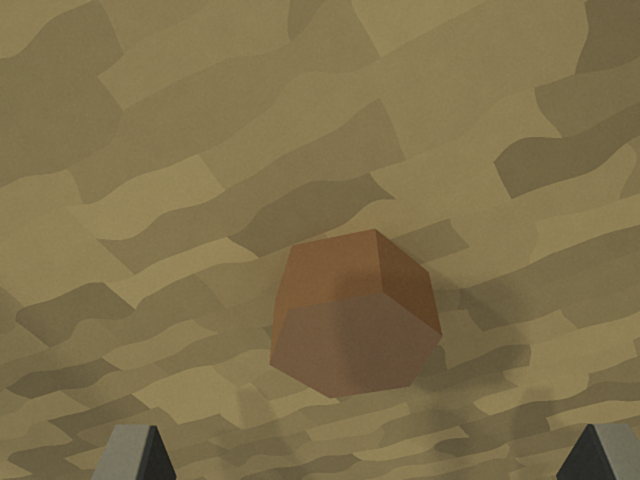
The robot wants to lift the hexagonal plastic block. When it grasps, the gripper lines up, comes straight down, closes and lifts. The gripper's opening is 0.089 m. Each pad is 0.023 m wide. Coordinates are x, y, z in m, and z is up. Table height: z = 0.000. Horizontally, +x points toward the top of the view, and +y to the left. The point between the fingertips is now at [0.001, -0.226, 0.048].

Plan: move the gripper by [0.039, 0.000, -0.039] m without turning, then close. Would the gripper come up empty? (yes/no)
yes

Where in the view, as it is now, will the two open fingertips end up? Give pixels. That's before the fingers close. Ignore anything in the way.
[173, 204] and [565, 202]

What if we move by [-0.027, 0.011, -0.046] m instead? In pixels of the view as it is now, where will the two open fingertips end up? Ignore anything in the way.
[180, 355] and [458, 354]

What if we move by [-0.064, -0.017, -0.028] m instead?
[271, 466] and [533, 465]

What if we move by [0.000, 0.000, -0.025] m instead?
[188, 358] and [535, 357]
